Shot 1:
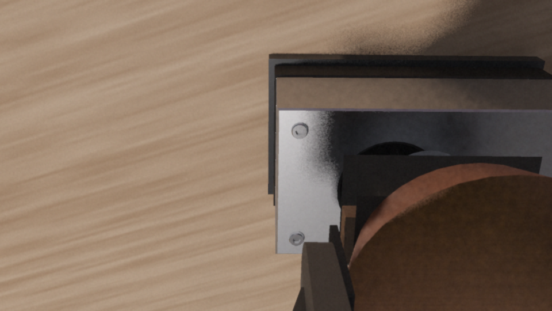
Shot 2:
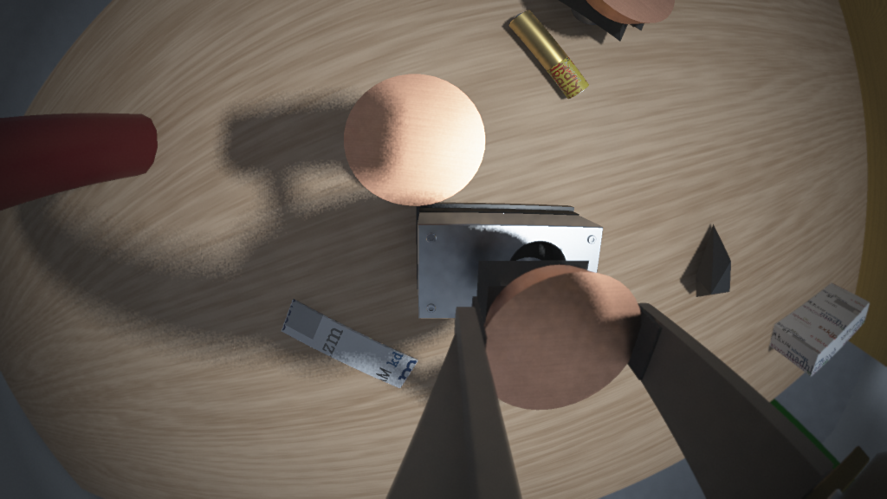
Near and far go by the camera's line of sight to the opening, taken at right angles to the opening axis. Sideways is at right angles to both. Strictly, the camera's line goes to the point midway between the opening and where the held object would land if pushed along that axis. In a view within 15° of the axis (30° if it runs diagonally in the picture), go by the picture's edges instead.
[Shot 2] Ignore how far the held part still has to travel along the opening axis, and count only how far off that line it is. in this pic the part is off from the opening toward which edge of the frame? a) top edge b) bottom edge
b

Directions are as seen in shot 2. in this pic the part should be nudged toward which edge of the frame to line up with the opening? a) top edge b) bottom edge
a

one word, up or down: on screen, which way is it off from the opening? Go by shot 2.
down

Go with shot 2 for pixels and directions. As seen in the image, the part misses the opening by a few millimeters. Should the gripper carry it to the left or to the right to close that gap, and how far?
To the right, 6.9 mm

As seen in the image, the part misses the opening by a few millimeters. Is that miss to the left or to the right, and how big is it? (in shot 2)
To the left, 6.9 mm

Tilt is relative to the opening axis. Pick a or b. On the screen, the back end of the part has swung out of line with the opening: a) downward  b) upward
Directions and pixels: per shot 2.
a

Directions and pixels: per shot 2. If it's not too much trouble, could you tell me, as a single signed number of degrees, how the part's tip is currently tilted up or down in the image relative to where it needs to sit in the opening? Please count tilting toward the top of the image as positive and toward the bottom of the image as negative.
+3°
